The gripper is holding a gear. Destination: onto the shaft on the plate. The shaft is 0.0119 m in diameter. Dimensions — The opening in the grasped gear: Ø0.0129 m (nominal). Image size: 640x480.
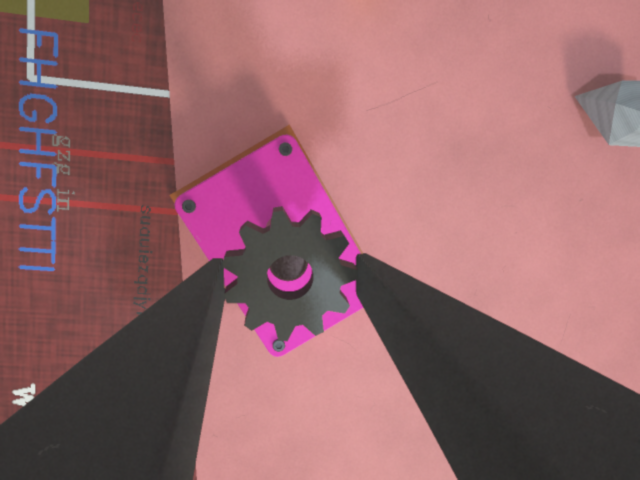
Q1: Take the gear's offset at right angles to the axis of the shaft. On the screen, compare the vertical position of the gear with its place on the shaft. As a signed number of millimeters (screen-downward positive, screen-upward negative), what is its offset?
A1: +2 mm

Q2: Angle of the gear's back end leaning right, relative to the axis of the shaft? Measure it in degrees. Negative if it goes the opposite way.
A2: -2

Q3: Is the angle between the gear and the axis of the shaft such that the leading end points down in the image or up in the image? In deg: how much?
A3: 3° up

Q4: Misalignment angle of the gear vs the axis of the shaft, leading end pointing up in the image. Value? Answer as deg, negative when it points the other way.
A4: 3
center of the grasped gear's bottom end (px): [289, 270]
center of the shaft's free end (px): [288, 262]
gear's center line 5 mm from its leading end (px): [290, 275]
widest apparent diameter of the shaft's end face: 35 px
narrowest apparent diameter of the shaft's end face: 34 px
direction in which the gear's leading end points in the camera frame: [-0.08, -0.23, 0.97]
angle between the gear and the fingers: 2°

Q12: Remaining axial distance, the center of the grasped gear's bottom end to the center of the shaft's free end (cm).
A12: Can't tell exactly when looking along the axis: roughly 0 to 0.9 cm. A look from the side would help.
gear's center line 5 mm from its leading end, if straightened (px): [290, 274]
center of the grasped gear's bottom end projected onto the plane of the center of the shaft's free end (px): [288, 267]
